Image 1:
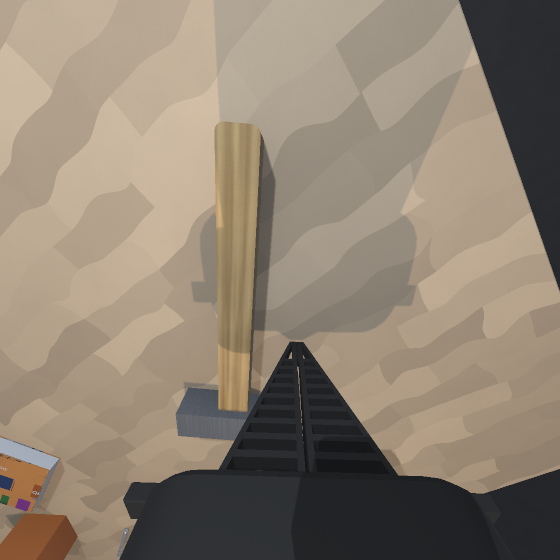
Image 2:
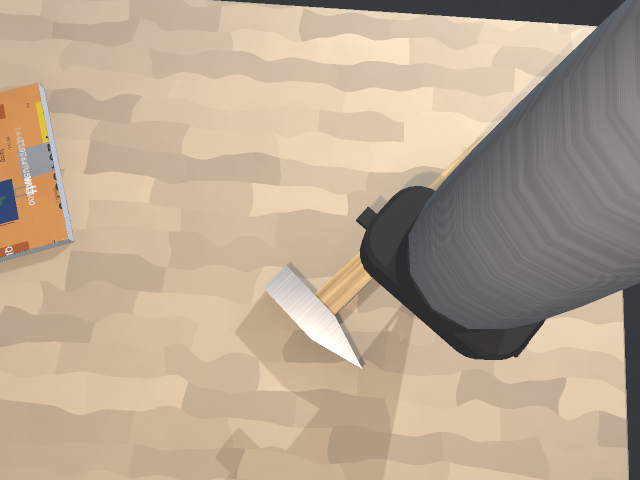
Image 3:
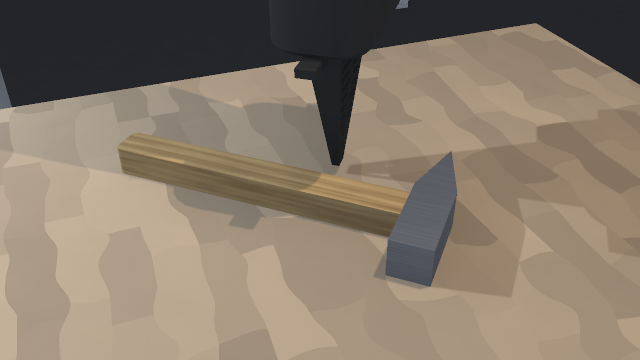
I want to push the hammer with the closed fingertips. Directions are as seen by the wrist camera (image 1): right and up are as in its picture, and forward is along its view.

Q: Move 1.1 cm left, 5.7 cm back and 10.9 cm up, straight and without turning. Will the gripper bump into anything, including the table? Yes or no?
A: No

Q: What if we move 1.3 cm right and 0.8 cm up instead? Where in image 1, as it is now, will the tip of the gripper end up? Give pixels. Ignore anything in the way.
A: (313, 334)

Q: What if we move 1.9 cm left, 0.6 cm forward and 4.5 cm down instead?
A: (271, 400)
